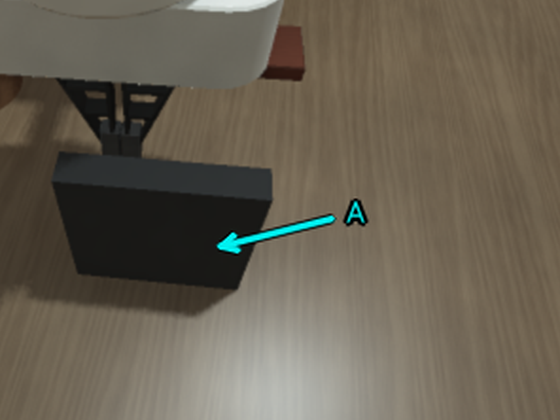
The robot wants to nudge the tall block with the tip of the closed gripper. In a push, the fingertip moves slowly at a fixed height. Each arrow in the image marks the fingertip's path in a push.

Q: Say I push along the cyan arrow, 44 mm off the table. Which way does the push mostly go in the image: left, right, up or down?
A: left

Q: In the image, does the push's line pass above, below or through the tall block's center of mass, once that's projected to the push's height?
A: Below it

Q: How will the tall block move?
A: It slides, and turns clockwise by about 10° (seen from above).
